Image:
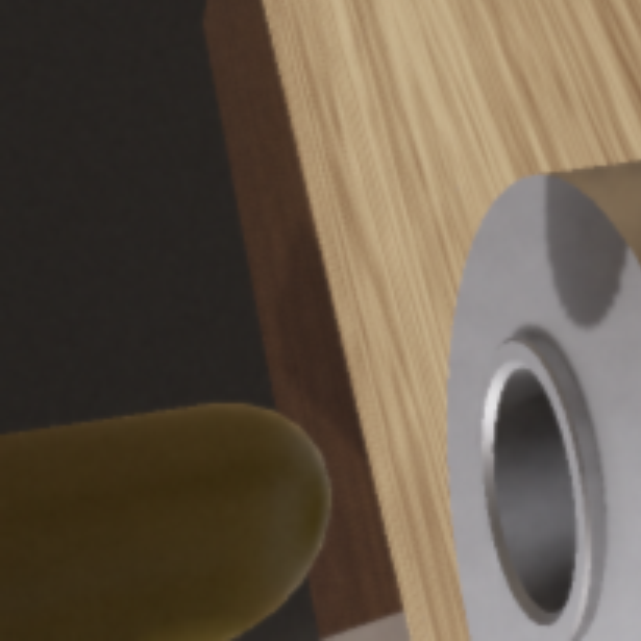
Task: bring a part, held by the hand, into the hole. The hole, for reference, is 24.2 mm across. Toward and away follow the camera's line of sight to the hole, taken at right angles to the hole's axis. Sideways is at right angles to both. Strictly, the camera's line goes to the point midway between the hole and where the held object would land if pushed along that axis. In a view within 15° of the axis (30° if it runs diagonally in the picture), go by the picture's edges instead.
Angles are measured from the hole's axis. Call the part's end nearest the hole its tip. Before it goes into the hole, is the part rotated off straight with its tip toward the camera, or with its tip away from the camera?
It's rotated with its tip away from the camera.

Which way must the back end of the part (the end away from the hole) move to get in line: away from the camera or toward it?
Away from the camera

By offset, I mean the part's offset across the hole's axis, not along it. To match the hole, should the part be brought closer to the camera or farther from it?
Farther

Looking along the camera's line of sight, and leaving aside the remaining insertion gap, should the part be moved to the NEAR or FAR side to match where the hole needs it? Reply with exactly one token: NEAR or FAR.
FAR

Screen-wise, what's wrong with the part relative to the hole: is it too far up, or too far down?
It's too far up on the screen.

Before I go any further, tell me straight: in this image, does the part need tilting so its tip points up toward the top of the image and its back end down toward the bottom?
Yes
